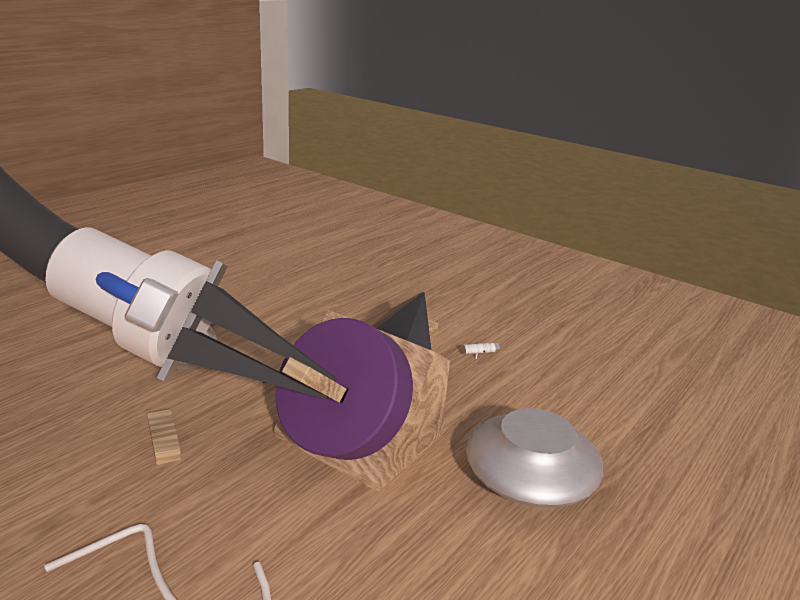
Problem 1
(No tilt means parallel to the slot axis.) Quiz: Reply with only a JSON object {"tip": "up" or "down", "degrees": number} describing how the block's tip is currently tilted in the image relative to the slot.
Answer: {"tip": "down", "degrees": 5}
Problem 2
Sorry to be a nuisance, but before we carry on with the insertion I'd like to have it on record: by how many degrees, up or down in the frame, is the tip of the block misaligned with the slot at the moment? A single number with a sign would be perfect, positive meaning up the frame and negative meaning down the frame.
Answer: -5°
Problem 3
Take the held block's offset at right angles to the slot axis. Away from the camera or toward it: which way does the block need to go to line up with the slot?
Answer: away
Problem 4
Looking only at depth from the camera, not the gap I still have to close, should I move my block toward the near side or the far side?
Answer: Toward the far side.
